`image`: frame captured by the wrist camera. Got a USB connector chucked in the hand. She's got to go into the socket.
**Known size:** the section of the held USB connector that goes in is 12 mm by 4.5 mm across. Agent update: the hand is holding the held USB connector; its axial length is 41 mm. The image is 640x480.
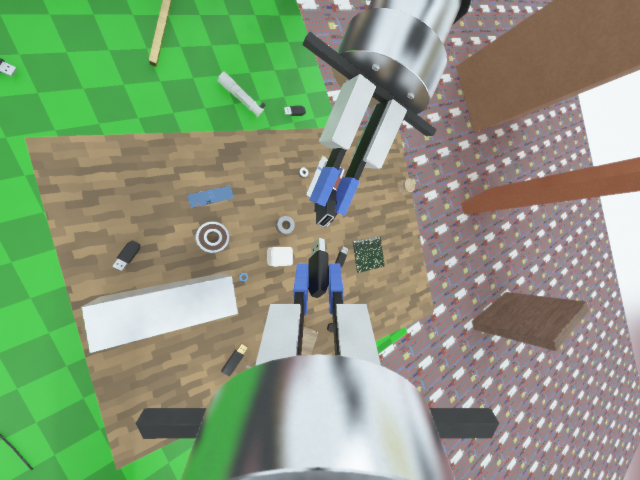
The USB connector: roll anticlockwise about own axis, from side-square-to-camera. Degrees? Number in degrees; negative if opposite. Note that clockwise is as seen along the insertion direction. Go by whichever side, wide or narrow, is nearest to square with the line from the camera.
-31
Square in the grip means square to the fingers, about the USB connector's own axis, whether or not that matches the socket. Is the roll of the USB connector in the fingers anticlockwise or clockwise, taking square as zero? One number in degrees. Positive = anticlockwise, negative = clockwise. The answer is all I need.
-30
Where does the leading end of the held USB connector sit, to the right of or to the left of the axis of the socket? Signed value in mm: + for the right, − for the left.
-5.9
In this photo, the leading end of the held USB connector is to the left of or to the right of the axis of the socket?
Left
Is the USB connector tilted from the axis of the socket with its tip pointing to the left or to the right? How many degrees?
1° left
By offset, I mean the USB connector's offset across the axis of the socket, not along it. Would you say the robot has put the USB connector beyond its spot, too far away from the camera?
Yes
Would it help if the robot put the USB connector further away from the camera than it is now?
No
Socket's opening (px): (325, 220)
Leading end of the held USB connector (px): (317, 242)
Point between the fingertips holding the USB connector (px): (318, 274)
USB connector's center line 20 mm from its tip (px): (318, 266)
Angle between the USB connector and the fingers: 27°
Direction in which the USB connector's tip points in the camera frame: [-0.01, -0.80, 0.60]
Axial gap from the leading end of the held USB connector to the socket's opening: 19.7 mm
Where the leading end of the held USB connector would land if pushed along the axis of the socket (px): (318, 222)
